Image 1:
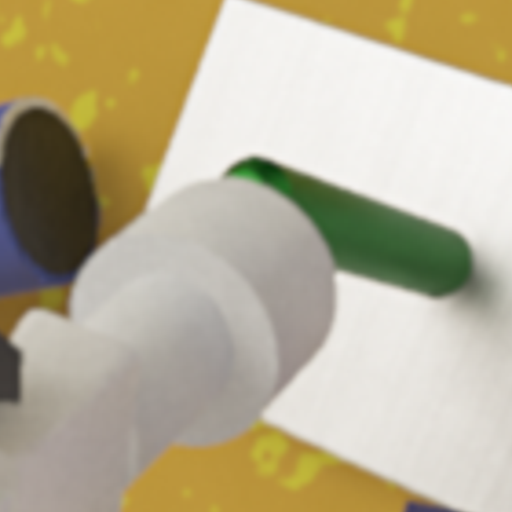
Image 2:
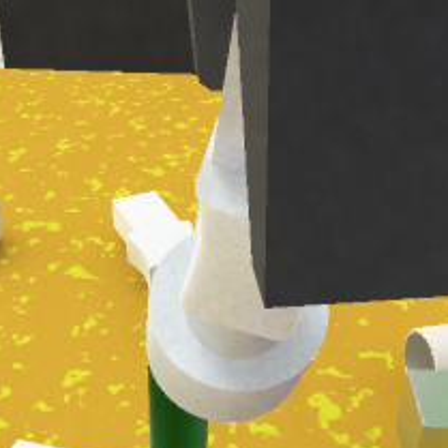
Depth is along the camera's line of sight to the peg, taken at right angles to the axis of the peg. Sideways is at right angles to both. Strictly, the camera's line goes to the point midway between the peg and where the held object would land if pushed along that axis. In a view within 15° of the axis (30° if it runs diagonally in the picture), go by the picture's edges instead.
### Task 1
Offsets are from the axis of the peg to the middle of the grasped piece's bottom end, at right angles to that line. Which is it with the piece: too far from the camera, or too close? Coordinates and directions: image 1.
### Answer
Too close to the camera, 8 mm.

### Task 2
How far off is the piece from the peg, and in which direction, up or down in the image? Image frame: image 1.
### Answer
8 mm down

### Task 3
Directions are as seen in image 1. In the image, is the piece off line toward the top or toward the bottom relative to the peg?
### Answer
Toward the bottom

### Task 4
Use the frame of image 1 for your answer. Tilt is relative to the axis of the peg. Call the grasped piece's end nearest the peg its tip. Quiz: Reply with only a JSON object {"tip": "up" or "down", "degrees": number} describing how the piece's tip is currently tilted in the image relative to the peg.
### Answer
{"tip": "up", "degrees": 29}

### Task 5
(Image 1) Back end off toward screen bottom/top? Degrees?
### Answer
Toward screen bottom, 29°

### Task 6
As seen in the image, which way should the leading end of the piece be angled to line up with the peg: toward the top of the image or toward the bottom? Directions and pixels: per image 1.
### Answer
bottom
